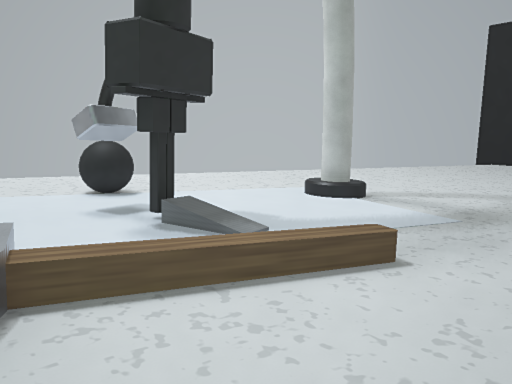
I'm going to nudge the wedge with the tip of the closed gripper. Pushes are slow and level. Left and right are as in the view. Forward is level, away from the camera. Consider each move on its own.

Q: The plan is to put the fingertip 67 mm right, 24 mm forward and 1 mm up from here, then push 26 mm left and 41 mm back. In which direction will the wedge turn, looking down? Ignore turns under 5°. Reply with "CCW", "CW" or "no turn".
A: CCW

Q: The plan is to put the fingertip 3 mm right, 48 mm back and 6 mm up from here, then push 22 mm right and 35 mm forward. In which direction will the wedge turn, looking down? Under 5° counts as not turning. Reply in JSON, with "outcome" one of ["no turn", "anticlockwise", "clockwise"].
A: {"outcome": "clockwise"}

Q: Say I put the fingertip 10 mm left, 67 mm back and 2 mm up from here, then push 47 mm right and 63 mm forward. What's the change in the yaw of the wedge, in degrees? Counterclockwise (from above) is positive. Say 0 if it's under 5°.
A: -44

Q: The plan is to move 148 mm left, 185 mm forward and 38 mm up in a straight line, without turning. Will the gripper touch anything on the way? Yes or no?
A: Yes
